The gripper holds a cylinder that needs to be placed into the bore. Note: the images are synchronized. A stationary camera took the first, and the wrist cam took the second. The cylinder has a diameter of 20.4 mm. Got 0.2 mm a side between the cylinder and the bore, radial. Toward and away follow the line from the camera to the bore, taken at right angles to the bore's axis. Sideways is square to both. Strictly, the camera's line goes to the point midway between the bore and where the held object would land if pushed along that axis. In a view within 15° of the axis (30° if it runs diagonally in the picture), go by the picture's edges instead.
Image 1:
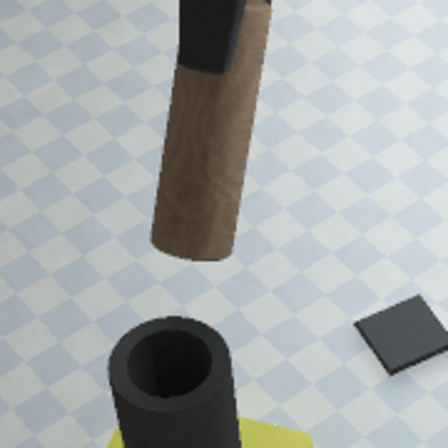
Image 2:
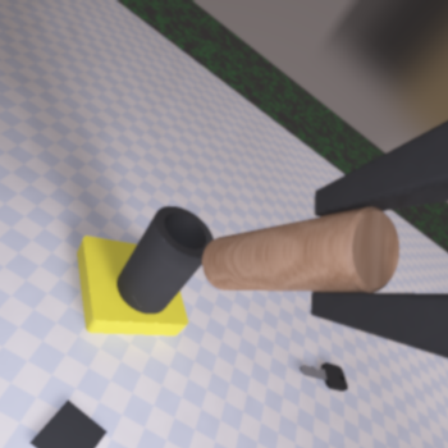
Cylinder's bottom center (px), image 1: (190, 249)
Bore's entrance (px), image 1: (169, 363)
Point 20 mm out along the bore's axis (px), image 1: (160, 311)
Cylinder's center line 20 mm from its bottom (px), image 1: (202, 171)
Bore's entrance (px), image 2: (185, 230)
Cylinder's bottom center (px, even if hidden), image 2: (223, 263)
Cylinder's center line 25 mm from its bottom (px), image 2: (268, 259)
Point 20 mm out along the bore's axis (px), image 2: (209, 196)
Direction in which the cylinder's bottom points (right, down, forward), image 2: [-0.49, -0.05, 0.87]
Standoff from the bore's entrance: 11 mm
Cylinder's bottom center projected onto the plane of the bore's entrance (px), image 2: (207, 280)
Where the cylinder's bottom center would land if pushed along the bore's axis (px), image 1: (194, 280)
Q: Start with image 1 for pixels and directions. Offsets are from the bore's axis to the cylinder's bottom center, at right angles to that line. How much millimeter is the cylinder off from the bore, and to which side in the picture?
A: 9 mm to the right
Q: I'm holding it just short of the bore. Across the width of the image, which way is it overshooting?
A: To the right.
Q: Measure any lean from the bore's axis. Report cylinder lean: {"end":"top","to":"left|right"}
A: {"end":"top","to":"right"}
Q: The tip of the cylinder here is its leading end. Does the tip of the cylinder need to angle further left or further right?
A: Further right
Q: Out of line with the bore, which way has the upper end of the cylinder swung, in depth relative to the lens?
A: Away from the lens
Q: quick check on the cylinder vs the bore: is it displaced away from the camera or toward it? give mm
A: away from the camera, 25 mm
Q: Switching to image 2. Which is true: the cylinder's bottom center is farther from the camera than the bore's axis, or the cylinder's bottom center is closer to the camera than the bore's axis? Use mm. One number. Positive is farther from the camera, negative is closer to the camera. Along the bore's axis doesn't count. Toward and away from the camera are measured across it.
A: -17
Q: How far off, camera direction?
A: 17 mm too close to the camera.
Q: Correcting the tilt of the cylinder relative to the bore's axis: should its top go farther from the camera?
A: Yes
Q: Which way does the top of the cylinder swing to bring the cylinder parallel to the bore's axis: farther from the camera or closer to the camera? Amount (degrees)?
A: 28° farther
